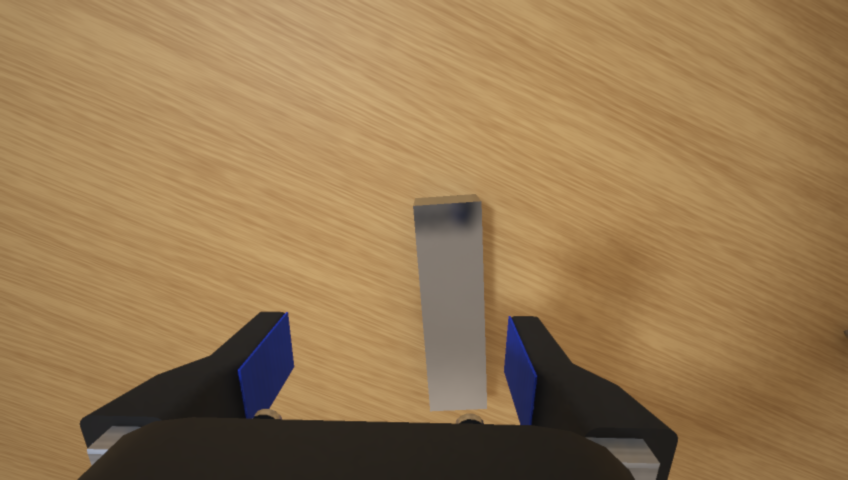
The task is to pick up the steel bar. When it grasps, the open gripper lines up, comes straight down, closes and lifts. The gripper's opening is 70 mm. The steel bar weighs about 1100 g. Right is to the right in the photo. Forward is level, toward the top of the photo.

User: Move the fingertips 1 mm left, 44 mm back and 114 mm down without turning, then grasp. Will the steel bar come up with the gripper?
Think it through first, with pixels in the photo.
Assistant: Open fingertips: (362, 302) and (465, 304)
Their height above the table: 4 mm
Way in: a finger hits the steel bar at (470, 305).
Answer: No

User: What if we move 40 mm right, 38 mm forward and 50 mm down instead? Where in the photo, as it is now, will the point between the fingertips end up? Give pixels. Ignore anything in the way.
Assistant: (499, 199)

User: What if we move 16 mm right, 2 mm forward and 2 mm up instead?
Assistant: (449, 341)

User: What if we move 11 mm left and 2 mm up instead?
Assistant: (364, 345)

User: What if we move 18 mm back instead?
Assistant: (399, 388)

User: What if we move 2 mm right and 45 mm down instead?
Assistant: (411, 285)

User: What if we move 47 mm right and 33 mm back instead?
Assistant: (533, 425)

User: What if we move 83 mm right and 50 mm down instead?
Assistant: (588, 282)

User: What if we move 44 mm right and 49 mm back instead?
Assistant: (522, 462)
